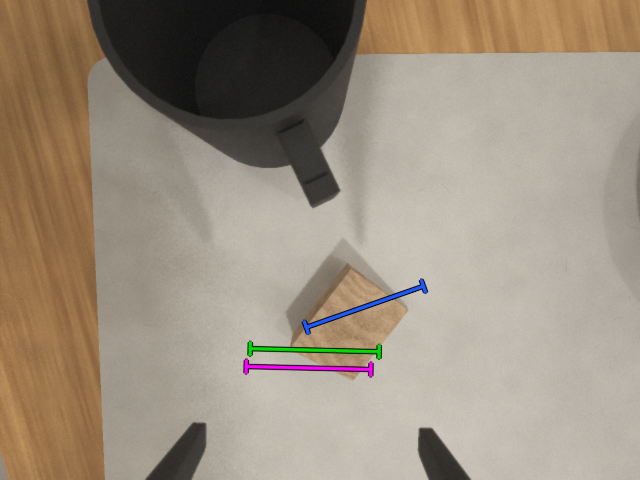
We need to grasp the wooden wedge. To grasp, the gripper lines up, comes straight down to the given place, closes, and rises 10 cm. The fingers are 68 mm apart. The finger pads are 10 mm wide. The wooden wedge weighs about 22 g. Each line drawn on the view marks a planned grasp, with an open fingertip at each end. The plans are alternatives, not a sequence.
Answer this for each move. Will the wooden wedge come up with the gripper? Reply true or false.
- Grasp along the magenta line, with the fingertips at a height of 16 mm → false
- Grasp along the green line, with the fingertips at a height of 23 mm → false
